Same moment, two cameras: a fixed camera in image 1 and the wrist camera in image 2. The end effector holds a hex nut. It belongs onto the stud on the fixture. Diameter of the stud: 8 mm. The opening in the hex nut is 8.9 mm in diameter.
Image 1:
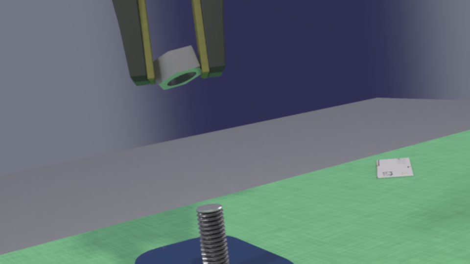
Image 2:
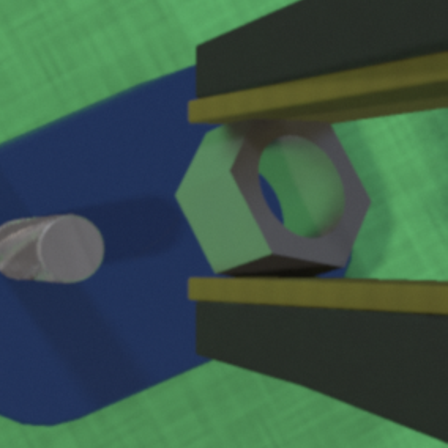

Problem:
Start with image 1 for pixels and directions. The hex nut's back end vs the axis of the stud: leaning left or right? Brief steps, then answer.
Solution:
Leading end at (181, 78)
10 mm back along its center line: (168, 47)
If it were straight, that would be at (177, 43)
The difference has a component of 9.7 px left
At about 3.54 px/mm, that's 9.7 / 3.54 = 2.7 mm
Its back end leans asin(2.7 / 10) = 16° that way, so its leading end points right
So: left
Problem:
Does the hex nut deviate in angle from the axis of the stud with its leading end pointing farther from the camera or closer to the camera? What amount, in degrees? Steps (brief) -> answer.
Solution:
If it were straight, the hex nut would be seen about 86° from end-on
It's seen about 104° from end-on
Its back end leans 104 - 86 = 18° farther from the camera, so its leading end points closer to the camera
So: 18° closer
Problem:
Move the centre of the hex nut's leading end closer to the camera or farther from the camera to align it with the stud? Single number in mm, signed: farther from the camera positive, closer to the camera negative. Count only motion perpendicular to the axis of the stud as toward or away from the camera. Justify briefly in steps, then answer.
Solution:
Image 1: leading end at (181, 78), stud at (209, 206)
Image 2: leading end at (242, 210), stud at (71, 248)
Let g be the gap along the axis, d the offset away from image 1's camera, and s the offset to the right in image 1
s ≈ -3.3 mm
In image 1 it looks 36.8 mm out along the axis: 0.97 g + 0.24 d = 36.8
In image 2 it looks 14.3 mm out along the axis: 0.31 g + 0.95 d - 0.03 s = 14.3
Solving: g = 37.2 mm, d = 2.8 mm
So: -2.8
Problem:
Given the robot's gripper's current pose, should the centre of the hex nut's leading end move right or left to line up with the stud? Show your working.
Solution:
Leading end at (181, 78), stud at (209, 206)
Gap along the axis ≈ 37.3 mm
Pushed straight on, it lands at (197, 206)
Its miss has a component of 11.5 px left
Scale that way ≈ 3.46 px/mm
Offset = 11.5 / 3.46 = 3.3 mm
So: right
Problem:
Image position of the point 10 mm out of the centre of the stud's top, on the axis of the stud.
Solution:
(205, 173)
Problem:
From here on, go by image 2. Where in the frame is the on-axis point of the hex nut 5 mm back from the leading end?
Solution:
(285, 193)
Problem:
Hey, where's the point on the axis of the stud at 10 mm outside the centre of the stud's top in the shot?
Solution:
(101, 248)
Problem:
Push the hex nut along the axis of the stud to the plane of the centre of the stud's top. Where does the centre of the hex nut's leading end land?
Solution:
(96, 220)
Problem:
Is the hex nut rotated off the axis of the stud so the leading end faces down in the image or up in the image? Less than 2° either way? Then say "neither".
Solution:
down
